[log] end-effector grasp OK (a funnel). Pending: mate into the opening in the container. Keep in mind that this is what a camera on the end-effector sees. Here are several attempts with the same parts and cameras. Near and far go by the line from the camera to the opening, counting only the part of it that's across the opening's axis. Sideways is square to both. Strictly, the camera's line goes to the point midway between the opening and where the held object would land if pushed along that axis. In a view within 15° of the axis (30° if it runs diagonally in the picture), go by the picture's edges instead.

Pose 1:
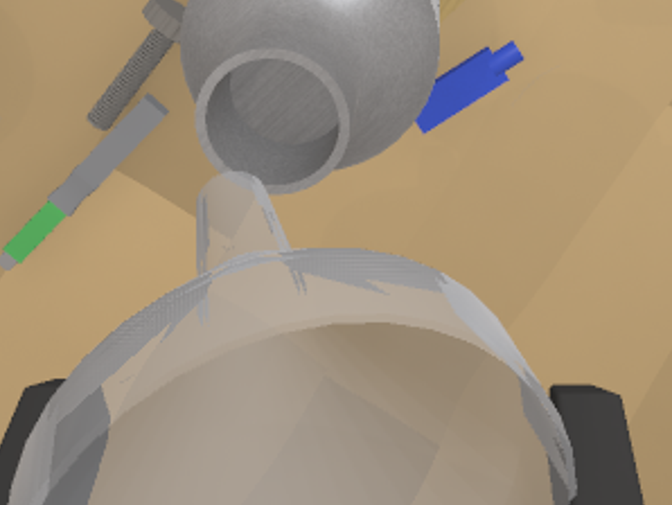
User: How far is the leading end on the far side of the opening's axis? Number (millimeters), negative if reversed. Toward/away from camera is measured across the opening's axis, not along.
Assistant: 6.9

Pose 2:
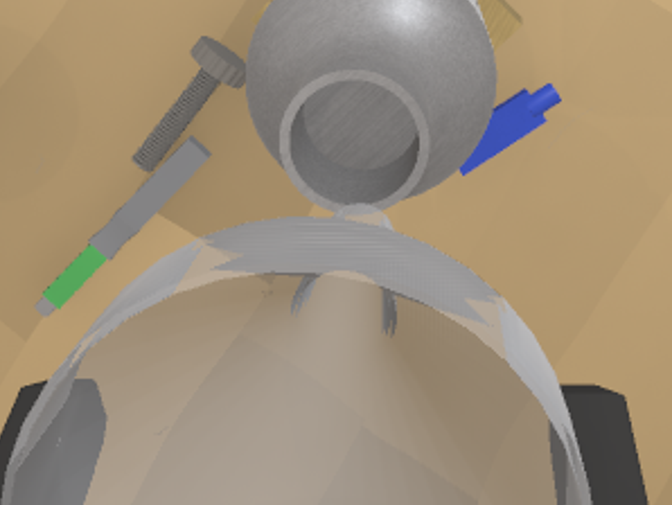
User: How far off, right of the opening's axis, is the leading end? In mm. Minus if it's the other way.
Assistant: 4.3
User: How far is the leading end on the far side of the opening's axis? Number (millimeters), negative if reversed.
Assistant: 8.1
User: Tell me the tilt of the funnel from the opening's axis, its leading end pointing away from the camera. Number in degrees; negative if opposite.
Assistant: 2
